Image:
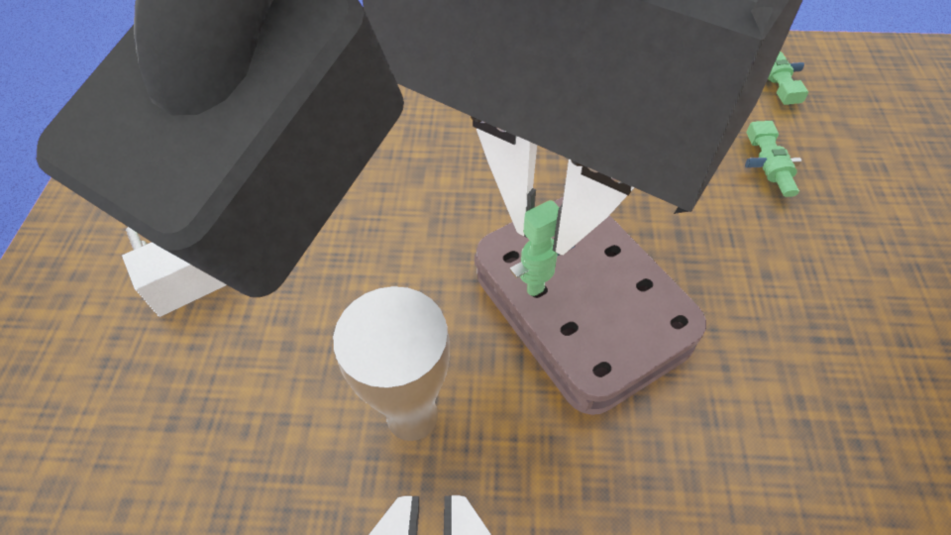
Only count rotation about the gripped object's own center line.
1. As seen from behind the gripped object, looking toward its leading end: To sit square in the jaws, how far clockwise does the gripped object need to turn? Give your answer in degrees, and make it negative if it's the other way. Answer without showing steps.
-24.7

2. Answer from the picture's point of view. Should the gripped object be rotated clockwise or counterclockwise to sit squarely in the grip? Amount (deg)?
24.7° counterclockwise

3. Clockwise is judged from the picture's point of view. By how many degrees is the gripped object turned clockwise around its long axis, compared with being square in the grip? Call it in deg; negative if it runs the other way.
24.7

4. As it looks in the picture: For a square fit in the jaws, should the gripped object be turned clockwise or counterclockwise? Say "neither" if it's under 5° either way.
counterclockwise

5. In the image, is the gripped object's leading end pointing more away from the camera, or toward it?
away
